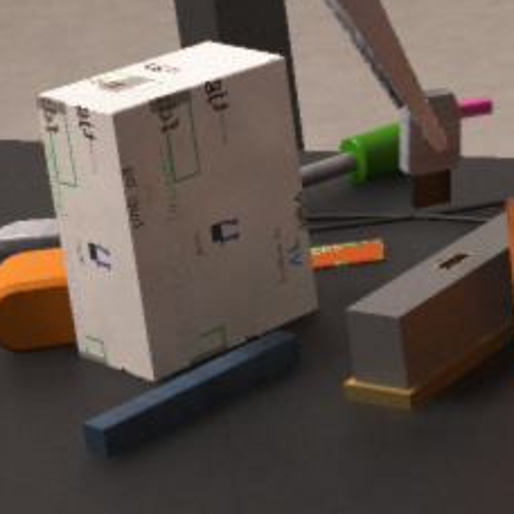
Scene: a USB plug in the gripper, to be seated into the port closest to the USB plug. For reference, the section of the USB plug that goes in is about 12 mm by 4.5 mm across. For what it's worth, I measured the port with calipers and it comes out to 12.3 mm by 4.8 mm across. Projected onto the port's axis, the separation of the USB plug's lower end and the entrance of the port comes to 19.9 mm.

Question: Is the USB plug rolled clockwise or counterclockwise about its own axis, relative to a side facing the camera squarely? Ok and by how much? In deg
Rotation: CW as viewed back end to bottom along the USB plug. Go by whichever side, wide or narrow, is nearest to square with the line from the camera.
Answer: Counterclockwise, 26°

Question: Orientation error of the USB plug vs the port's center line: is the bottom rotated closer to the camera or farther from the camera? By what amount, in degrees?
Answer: Farther, 5°

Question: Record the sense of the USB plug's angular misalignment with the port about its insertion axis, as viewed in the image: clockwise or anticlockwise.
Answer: clockwise

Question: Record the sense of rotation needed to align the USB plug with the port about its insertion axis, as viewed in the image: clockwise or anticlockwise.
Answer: anticlockwise

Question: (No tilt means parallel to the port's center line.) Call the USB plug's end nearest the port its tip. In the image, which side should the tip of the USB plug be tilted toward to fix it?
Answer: Right
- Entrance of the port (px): [453, 261]
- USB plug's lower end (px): [430, 203]
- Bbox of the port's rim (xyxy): [435, 253, 471, 269]
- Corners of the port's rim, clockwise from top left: [435, 267], [458, 253], [471, 255], [448, 269]
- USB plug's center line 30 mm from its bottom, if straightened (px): [419, 110]
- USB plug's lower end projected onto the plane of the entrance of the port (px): [437, 263]
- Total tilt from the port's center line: 8°
